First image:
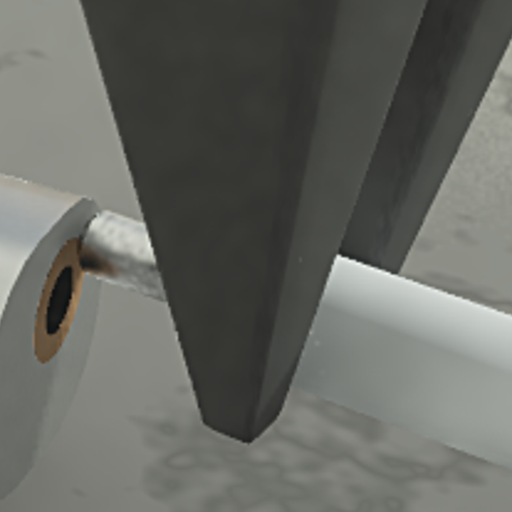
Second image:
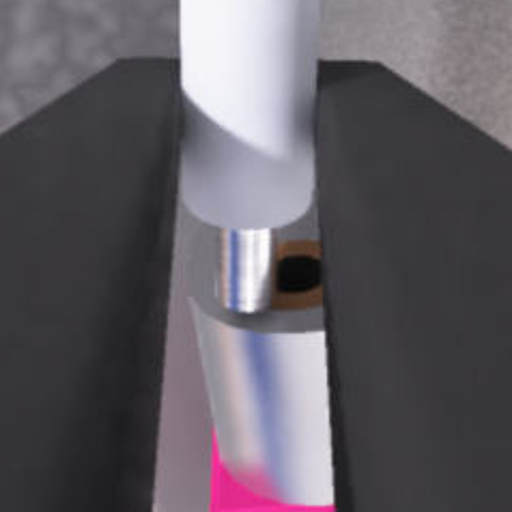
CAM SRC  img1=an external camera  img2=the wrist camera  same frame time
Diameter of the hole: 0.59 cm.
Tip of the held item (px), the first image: (88, 238)
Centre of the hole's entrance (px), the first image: (59, 300)
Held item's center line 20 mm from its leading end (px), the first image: (309, 319)
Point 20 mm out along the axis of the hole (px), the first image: (294, 367)
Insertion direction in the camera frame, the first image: [-0.88, -0.24, 0.41]
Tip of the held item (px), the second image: (246, 300)
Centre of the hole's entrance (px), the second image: (295, 274)
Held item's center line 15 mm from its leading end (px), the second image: (248, 153)
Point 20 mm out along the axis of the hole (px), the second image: (267, 80)
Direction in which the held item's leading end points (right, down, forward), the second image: [0.00, 0.90, 0.43]
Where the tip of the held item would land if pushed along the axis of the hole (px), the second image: (246, 304)
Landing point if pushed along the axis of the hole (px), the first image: (83, 237)

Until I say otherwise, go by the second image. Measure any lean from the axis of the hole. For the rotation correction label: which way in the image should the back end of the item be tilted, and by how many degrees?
Left, 8°

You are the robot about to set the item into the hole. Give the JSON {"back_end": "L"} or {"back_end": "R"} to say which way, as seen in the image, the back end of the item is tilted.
{"back_end": "R"}

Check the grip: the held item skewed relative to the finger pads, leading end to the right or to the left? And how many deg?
0°

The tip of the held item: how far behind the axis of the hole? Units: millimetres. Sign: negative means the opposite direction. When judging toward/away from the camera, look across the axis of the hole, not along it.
-3.4

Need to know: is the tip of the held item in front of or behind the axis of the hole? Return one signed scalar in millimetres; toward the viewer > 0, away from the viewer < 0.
3.4

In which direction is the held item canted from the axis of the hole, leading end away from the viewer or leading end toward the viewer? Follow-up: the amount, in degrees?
1° away

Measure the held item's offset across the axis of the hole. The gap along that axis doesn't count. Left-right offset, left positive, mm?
4.7 mm

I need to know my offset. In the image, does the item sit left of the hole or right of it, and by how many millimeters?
Left of it, 4.7 mm
